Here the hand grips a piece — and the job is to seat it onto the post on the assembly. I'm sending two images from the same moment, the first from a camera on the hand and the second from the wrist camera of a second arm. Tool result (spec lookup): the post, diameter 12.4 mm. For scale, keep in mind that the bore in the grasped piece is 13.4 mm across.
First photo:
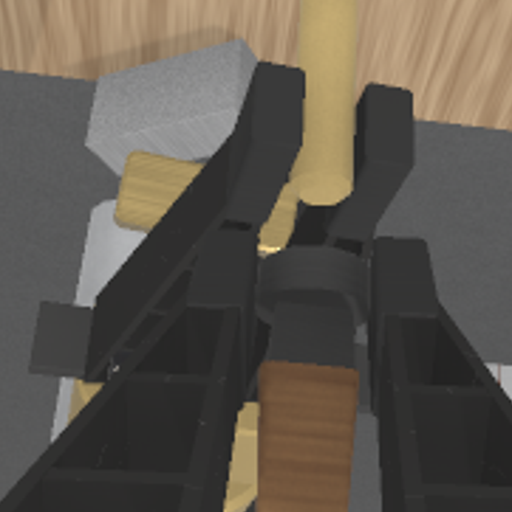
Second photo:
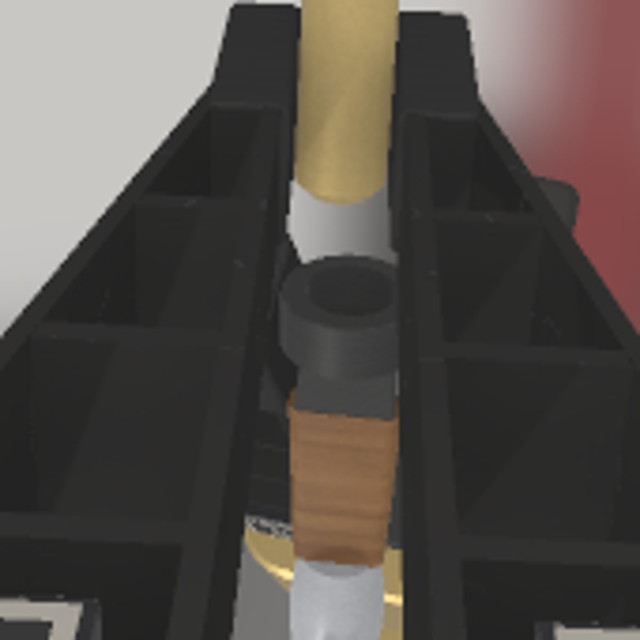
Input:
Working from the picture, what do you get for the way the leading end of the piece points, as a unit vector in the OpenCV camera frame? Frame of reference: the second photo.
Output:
[0.04, -0.94, -0.34]
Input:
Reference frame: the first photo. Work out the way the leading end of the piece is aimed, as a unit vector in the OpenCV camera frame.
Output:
[0.04, -0.89, 0.46]
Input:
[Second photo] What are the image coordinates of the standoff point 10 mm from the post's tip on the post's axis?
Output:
(335, 257)
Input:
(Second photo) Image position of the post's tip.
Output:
(339, 190)
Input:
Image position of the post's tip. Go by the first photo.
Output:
(320, 196)
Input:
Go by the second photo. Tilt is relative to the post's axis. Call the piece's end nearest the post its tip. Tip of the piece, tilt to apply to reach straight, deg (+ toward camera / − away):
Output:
-2°
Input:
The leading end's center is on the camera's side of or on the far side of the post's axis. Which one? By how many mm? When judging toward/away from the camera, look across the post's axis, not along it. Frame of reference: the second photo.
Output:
far side, 9 mm
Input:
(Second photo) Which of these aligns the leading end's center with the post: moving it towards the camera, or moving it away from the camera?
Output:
towards
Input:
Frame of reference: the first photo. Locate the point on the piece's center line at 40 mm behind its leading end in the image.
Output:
(303, 490)
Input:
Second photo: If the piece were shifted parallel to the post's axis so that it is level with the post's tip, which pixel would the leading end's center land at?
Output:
(359, 164)
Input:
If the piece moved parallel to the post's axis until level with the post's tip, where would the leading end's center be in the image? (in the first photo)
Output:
(319, 173)
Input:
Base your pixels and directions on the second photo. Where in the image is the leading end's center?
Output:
(351, 290)
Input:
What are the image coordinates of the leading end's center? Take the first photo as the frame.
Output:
(314, 270)
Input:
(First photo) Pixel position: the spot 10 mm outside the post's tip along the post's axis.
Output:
(318, 242)
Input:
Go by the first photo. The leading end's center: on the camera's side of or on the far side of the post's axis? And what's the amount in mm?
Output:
camera's side, 9 mm
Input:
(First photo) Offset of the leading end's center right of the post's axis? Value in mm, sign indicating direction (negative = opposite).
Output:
0
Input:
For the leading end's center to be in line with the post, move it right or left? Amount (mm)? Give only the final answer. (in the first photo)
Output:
0 mm
